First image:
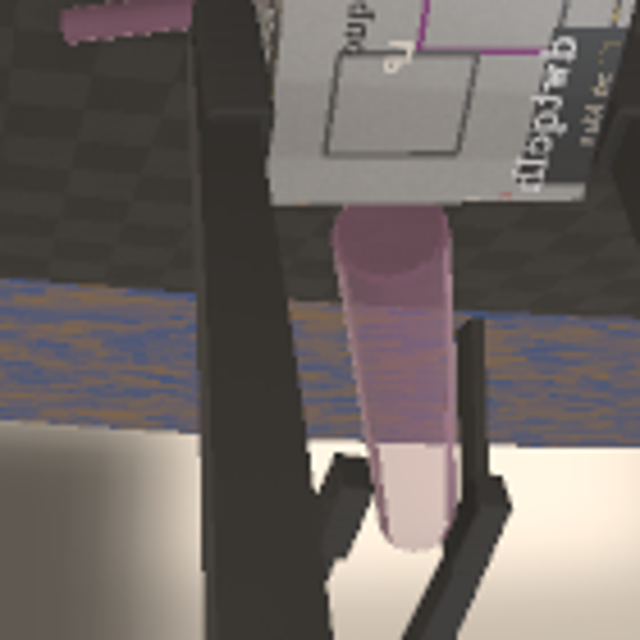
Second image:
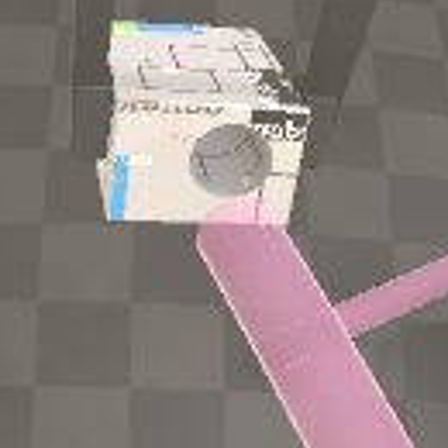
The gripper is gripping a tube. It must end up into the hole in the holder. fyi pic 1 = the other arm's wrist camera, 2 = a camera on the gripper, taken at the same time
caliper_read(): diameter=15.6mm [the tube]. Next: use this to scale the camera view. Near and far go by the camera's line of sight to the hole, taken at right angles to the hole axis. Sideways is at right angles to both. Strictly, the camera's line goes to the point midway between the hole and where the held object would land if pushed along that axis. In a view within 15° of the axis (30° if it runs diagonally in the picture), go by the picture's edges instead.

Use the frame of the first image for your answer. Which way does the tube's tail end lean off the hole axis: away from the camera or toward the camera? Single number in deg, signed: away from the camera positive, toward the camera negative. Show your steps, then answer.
Leading end at (390, 229)
50 mm back along its center line: (407, 398)
If it were straight, that would be at (335, 477)
The difference has a component of 77.2 px away from the camera
At about 4.63 px/mm, that's 77.2 / 4.63 = 16.7 mm
Its tail end leans asin(16.7 / 50) = 20° that way, so its leading end points toward the camera
Final answer: 20

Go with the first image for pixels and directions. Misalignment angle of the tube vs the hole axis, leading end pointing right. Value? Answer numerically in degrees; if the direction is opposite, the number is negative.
-10

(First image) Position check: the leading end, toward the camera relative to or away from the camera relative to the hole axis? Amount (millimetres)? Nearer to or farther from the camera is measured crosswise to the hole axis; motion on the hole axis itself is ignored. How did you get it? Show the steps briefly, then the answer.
The first image: leading end at (390, 229), hole at (440, 140)
The second image: leading end at (232, 225), hole at (231, 161)
Let g be the gap along the axis, d the offset away from the first image's camera, and s the offset to the right in the first image
s ≈ -4.0 mm
In the first image it looks 12.7 mm out along the axis: 0.83 g - 0.56 d - 0.01 s = 12.7
In the second image it looks 11.3 mm out along the axis: 0.47 g + 0.87 d + 0.13 s = 11.3
Solving: g = 17.9 mm, d = 3.9 mm
Final answer: Away, 3.9 mm
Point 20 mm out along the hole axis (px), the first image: (413, 266)
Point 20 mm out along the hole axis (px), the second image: (251, 207)
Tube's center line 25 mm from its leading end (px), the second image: (289, 323)
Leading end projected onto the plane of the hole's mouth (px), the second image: (216, 182)
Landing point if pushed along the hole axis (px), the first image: (412, 116)
